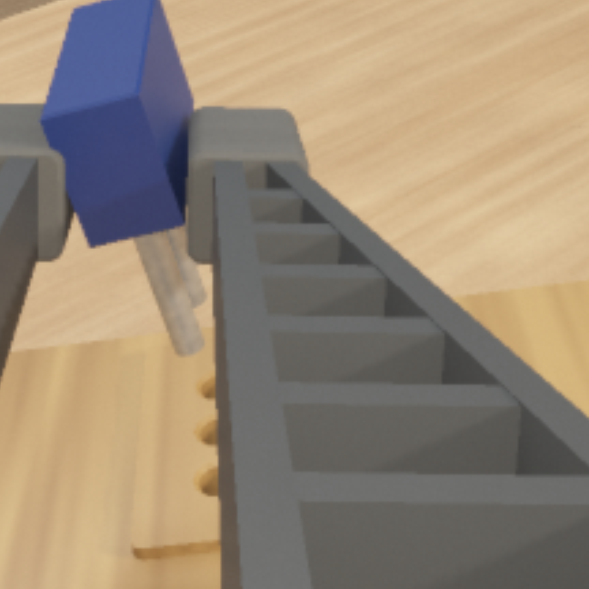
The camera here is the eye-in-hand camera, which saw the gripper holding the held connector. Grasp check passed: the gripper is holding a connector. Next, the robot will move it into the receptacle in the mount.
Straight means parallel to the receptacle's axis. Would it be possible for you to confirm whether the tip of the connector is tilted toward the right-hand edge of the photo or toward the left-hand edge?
It is tilted toward the right-hand edge.
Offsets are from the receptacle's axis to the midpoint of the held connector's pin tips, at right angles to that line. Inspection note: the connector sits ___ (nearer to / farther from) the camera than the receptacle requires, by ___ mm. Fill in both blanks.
Nearer to, 3.6 mm
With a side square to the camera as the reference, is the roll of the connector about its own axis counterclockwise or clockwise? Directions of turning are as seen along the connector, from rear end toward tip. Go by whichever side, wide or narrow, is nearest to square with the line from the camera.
Clockwise
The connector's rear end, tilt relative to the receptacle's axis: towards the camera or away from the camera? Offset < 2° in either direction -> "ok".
ok
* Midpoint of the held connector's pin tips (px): (192, 299)
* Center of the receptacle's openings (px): (219, 429)
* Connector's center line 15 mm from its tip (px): (148, 177)
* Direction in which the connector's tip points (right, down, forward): [0.28, 0.85, 0.44]
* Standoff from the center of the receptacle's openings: 20.0 mm
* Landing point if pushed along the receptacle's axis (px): (222, 450)
